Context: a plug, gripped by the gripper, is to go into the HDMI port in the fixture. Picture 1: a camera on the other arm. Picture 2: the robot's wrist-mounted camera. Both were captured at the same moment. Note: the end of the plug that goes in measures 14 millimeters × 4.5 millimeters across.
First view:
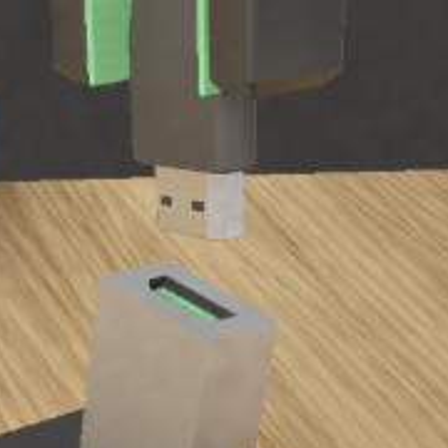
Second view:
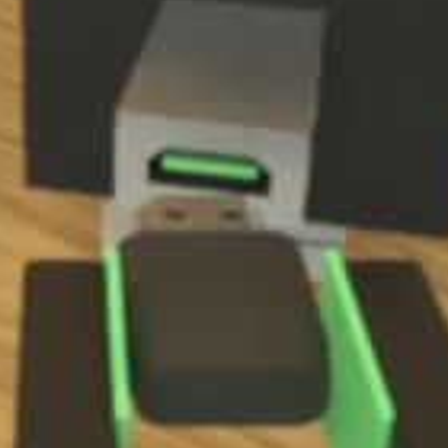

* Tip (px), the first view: [195, 232]
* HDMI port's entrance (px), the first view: [187, 298]
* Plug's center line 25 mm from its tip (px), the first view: [190, 36]
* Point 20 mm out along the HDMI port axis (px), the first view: [207, 157]
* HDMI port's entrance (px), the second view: [208, 171]
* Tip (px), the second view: [198, 211]
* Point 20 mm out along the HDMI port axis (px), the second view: [184, 265]
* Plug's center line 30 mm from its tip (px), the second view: [230, 390]
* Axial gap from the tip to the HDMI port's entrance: 9.7 mm
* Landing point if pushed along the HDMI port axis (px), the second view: [209, 169]
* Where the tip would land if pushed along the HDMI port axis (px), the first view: [185, 298]
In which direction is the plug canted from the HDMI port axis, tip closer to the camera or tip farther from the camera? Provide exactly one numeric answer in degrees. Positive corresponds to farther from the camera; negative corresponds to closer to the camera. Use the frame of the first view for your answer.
-9
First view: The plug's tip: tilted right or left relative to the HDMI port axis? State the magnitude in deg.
Right, 10°
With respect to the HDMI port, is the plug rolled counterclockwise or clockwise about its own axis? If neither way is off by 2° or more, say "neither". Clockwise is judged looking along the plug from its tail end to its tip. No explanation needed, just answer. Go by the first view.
neither
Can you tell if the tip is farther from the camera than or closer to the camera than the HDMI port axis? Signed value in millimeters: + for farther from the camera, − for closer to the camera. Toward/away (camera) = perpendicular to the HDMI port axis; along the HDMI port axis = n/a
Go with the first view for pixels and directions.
-0.2
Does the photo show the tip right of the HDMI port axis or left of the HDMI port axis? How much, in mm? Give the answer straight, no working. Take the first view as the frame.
Left, 0.2 mm
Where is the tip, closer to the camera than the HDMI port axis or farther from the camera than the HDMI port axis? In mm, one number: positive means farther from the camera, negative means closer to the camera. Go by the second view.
-0.3
